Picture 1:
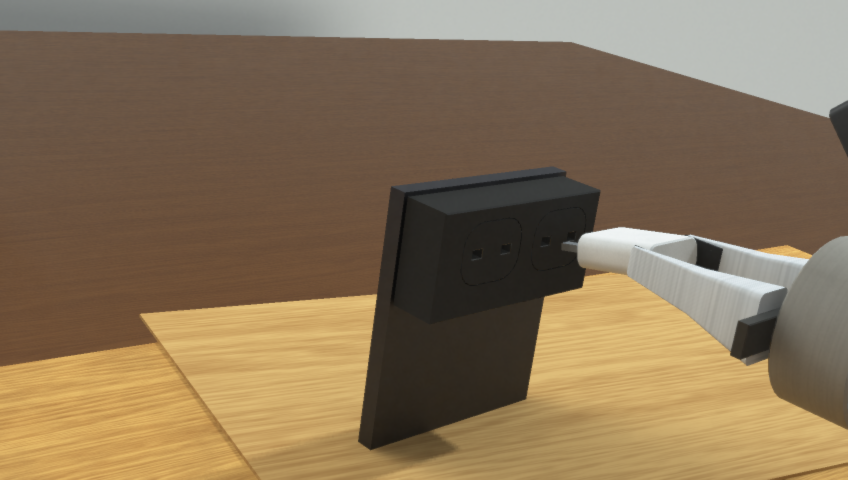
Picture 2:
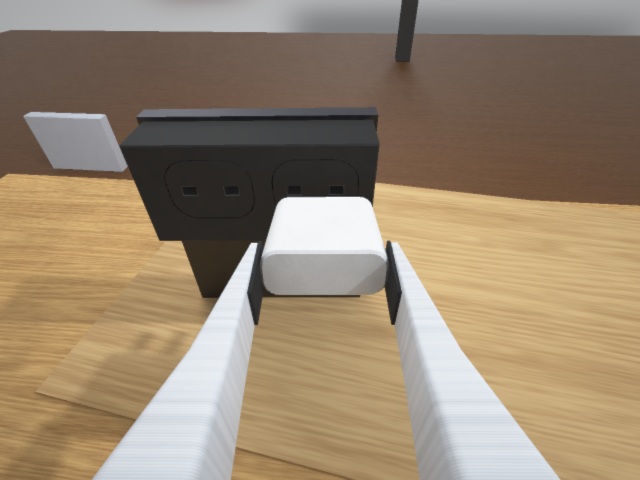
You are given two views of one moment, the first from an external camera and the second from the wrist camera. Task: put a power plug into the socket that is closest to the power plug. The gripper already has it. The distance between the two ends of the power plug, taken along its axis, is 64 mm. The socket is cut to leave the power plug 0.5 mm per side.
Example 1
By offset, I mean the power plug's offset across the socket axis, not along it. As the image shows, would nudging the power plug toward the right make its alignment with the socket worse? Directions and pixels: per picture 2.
Yes

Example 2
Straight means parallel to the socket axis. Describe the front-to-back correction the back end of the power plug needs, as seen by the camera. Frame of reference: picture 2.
Leaning away from the camera

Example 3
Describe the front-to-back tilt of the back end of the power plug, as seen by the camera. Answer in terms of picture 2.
Leaning toward the camera

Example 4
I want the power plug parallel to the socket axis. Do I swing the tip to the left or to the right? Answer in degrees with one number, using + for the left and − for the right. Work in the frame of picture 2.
0
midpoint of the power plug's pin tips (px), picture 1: x=577, y=243
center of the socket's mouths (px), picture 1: x=559, y=238
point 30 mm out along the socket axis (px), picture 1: x=600, y=256
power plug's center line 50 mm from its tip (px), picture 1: x=651, y=254
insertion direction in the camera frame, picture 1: [-0.67, -0.31, 0.67]
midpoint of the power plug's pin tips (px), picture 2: x=324, y=200
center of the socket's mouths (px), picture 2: x=315, y=190
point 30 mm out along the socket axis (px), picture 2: x=314, y=226
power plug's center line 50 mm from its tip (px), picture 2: x=324, y=253
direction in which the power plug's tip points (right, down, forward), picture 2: [0.01, -0.49, 0.87]
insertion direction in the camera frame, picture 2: [0.01, -0.66, 0.75]
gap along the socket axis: 9.6 mm
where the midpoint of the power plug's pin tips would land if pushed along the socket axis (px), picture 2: x=324, y=190
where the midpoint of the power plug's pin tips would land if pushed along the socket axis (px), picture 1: x=564, y=237
